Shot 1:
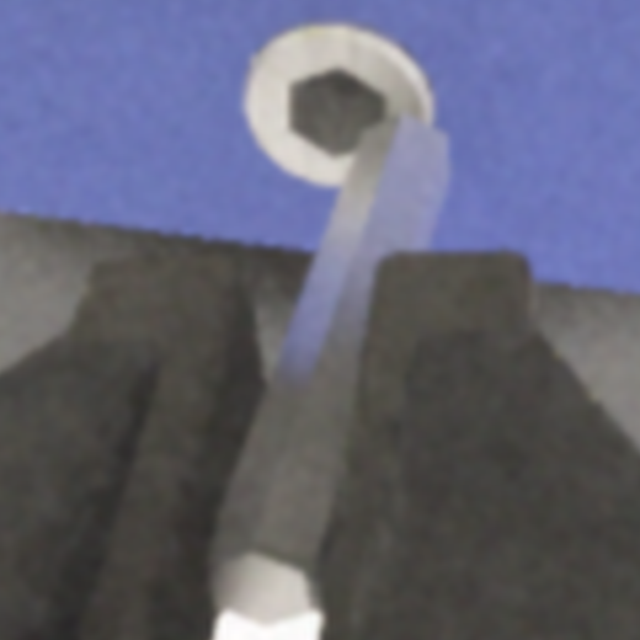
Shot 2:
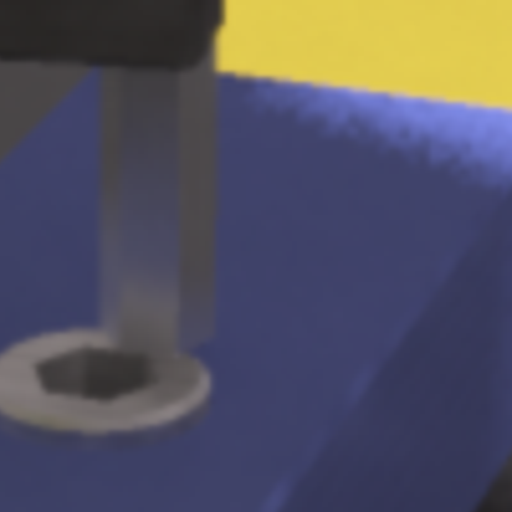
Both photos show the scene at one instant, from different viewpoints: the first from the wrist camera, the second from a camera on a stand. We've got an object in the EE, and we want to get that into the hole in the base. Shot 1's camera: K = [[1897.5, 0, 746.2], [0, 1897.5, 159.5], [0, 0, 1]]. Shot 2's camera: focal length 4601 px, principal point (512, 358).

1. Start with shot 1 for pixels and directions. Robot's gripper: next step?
Swing the object's tail end 3° right, pivoting on its leading end. Turn it 9° clockwise, as seen from its tail end. Move the object 4.1 mm left and 0.9 mm towards the camera. Then slide it straight in.
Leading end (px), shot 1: (408, 149)
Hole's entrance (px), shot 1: (336, 113)
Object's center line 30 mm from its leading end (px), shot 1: (267, 570)
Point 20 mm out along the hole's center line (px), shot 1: (262, 357)
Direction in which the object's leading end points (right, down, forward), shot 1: [0.04, -0.56, 0.83]
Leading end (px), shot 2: (157, 337)
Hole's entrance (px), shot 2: (95, 373)
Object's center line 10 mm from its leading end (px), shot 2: (158, 132)
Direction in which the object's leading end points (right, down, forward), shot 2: [-0.04, 0.88, 0.47]
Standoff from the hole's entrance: 0.3 mm
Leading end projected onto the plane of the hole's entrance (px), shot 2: (157, 343)
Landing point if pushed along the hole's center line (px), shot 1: (409, 146)
